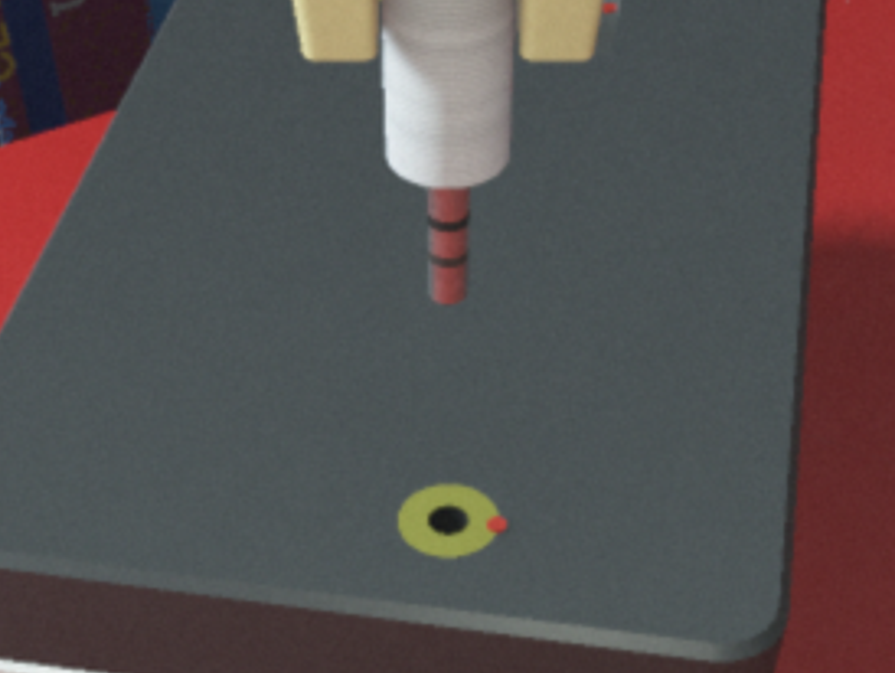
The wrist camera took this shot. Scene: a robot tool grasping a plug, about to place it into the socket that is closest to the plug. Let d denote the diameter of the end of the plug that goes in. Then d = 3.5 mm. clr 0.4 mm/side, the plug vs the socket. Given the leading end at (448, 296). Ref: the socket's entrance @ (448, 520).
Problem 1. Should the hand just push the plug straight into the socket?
Yes. It's lined up and straight, so guide it straight in.

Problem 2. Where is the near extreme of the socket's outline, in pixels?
(448, 535)

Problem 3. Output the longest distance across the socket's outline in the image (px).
42 px

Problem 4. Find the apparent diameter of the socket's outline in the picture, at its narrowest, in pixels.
30 px

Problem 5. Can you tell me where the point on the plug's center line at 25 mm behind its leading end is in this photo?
(448, 20)

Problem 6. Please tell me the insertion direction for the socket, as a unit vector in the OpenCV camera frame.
[0.00, 0.60, 0.80]

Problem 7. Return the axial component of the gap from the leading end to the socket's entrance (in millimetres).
27.7 mm

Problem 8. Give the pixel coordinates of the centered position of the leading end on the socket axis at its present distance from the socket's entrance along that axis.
(448, 294)

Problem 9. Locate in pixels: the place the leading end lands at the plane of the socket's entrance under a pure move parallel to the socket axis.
(448, 522)

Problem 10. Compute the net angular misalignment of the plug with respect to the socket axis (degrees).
0 deg
